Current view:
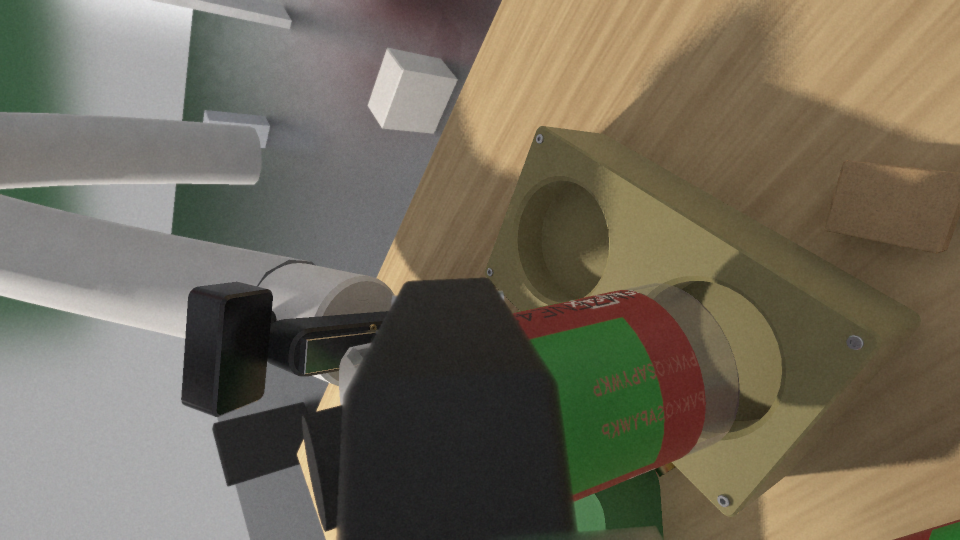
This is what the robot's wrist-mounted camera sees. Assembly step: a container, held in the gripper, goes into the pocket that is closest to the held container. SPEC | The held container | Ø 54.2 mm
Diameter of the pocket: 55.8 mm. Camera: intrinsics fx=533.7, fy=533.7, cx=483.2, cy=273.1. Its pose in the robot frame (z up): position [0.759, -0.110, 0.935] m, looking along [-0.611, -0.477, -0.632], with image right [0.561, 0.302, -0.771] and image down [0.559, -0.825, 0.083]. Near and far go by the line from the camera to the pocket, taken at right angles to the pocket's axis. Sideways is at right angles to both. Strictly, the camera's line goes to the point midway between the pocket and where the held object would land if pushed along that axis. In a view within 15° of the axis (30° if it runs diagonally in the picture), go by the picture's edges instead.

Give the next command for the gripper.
Swing the container's back end 14° toward the viewer, pivoting on its leading end. Shift the container 0.0009 m toward the bottom of the picture and 0.0053 m away from the viewer. Then push it straight in.
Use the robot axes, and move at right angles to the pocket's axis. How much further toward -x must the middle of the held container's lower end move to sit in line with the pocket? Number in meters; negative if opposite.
0.0020
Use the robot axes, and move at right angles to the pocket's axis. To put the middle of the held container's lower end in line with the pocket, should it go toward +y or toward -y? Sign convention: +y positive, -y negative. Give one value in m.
-0.0050
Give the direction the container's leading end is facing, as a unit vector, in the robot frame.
[0.16, 0.20, -0.97]
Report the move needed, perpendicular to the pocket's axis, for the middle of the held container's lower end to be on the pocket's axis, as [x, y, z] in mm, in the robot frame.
[-2.0, -5.0, 0.0]
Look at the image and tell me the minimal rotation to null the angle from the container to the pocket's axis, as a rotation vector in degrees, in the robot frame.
[-11, 9, 0]
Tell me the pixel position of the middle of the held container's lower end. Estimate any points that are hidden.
(672, 363)
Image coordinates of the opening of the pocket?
(698, 357)
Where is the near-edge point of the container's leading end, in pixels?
(728, 343)
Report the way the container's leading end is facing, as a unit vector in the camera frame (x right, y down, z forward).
[0.89, -0.15, 0.42]
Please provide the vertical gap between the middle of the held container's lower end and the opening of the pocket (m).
0.0243
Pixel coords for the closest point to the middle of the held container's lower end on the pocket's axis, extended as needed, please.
(660, 370)
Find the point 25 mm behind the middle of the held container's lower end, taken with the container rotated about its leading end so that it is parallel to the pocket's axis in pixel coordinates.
(626, 379)
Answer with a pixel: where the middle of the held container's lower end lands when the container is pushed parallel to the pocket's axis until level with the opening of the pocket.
(709, 350)
